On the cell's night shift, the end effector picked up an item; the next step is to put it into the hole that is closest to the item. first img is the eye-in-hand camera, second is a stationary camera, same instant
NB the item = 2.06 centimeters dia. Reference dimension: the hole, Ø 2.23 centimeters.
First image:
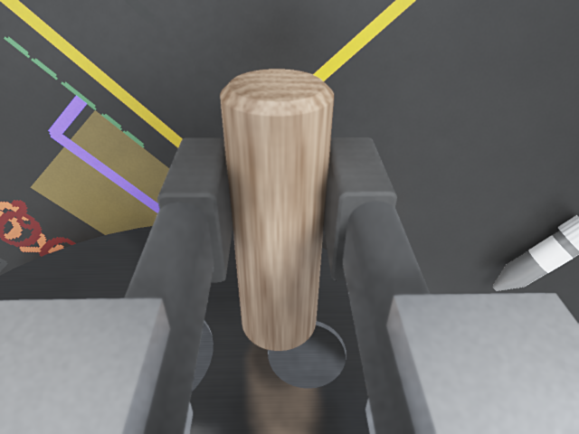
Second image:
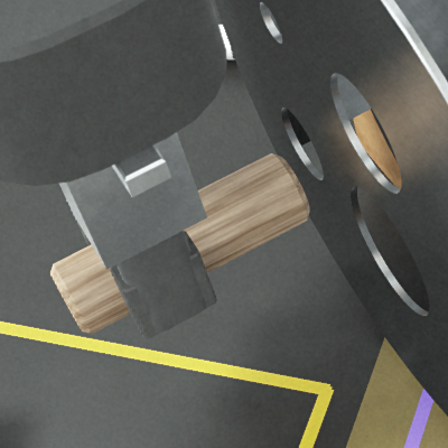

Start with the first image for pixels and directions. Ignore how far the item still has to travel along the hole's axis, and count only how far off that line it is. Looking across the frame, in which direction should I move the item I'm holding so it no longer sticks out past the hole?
To the right.

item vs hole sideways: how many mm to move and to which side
7.8 mm, right

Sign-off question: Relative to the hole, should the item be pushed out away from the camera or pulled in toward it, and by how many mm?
In toward the camera, 4.1 mm

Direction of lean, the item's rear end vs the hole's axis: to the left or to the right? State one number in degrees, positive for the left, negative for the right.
-1
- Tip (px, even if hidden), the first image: [279, 322]
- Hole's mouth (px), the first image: [306, 351]
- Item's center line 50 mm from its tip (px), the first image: [277, 168]
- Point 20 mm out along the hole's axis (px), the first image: [308, 305]
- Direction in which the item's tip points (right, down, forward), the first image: [-0.01, 0.80, 0.60]
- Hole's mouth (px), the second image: [302, 143]
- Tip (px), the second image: [294, 184]
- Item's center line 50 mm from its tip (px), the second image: [127, 270]
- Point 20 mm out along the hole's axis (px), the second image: [238, 178]
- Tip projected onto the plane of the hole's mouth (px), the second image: [318, 171]
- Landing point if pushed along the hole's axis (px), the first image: [279, 339]

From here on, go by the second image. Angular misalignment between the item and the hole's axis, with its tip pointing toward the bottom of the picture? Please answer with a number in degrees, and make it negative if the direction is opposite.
1

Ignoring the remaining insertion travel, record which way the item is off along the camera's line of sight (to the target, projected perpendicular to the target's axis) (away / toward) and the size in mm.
Toward, 1.8 mm

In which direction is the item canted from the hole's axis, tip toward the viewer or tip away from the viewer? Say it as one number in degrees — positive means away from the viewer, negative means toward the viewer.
-1
